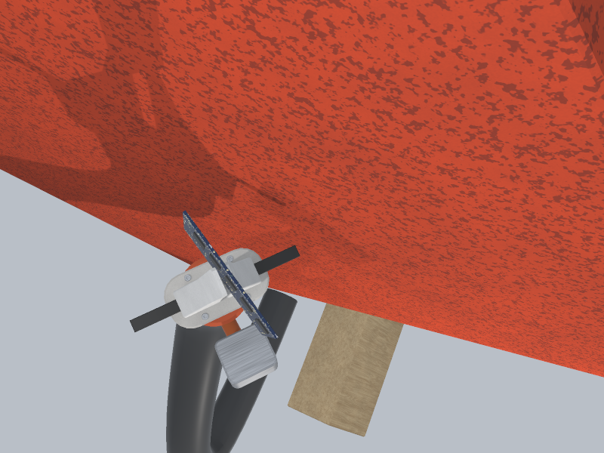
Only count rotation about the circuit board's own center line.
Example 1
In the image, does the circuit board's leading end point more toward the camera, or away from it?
Toward
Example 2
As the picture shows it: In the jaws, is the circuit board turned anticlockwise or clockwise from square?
Anticlockwise
